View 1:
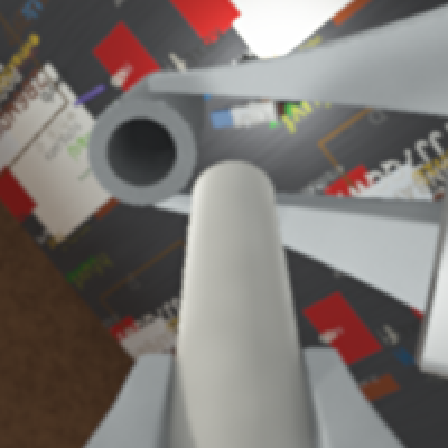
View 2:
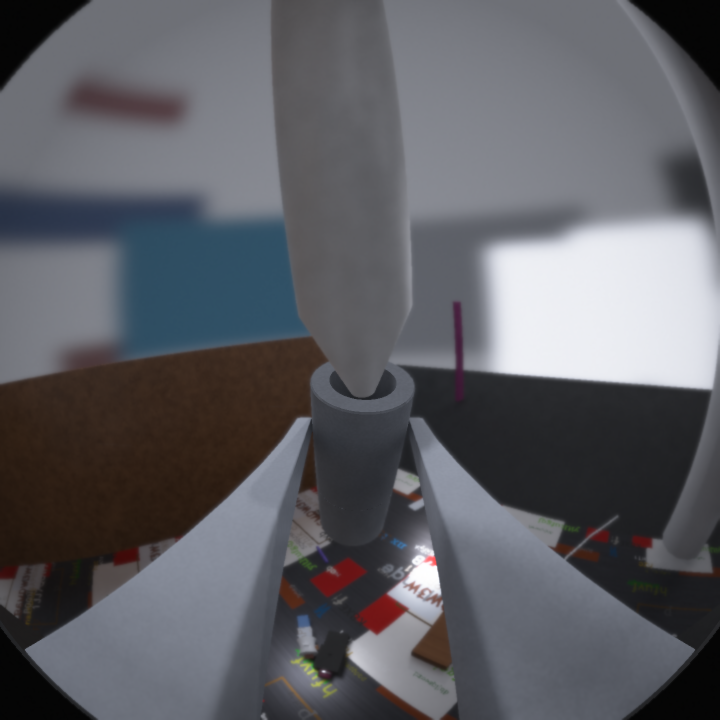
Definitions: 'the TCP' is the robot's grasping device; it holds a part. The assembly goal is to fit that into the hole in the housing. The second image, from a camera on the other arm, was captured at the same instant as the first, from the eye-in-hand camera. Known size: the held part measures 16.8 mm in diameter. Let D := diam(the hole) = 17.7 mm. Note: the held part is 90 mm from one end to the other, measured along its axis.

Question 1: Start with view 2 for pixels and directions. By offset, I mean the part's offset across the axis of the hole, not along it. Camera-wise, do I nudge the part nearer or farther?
farther

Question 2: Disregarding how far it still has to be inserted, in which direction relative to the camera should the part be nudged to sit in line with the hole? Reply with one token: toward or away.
away

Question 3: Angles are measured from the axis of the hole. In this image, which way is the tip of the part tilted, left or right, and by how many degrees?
Right, 8 degrees

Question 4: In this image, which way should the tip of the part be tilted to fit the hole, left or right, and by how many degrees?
Left, 8 degrees
